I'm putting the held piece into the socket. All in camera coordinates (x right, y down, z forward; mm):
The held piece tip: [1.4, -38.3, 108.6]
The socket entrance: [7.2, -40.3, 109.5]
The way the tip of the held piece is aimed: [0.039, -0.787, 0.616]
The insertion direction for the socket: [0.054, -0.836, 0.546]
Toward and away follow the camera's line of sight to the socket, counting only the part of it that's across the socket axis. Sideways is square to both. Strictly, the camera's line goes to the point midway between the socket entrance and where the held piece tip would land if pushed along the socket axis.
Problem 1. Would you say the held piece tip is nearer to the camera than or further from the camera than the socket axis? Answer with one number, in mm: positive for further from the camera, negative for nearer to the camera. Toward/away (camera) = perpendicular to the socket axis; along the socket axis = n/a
+0.4
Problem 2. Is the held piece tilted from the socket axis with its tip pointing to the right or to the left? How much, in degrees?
left, 1 deg
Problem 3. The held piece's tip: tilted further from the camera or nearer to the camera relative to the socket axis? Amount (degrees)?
further, 5 deg
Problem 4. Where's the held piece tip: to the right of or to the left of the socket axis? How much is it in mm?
left, 5.7 mm
